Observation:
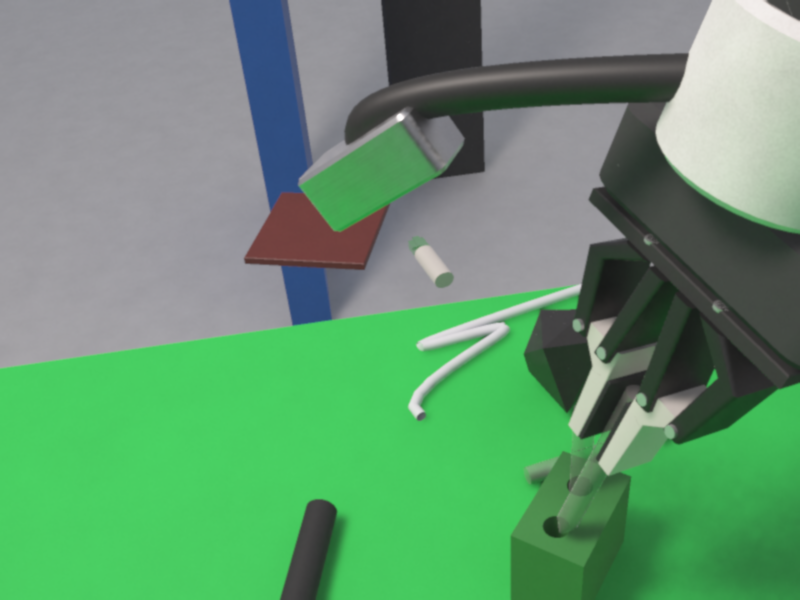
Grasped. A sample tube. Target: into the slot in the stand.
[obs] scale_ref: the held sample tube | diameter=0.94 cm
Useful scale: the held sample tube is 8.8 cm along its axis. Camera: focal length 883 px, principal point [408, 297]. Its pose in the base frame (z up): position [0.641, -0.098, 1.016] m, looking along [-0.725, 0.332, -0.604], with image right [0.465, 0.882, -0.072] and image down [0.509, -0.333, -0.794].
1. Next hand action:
Swing the sample tube's top 17° left, pivoting on its tip. Shift the sample tube 2 mm left and 4 mm to the far side. Then slide it straight in.
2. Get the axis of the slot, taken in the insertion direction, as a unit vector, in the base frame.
[0.00, 0.00, -1.00]
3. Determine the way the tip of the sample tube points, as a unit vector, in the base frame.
[-0.18, -0.22, -0.96]
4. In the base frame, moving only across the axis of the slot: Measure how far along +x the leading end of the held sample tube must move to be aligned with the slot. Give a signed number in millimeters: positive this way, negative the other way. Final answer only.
-4
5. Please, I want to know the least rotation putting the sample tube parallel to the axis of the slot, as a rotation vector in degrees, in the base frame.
[13, -10, 0]
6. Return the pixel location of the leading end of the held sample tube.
[561, 531]
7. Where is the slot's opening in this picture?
[556, 526]
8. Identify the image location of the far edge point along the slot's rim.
[556, 516]
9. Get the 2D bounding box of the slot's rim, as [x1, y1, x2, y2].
[542, 516, 570, 538]
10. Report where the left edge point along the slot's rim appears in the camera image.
[542, 525]
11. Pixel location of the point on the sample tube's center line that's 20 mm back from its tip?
[577, 504]
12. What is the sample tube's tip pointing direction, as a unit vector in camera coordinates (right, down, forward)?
[-0.21, 0.74, 0.63]
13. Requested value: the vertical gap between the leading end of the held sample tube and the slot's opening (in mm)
2
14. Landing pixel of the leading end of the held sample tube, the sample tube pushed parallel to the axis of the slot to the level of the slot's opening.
[561, 534]
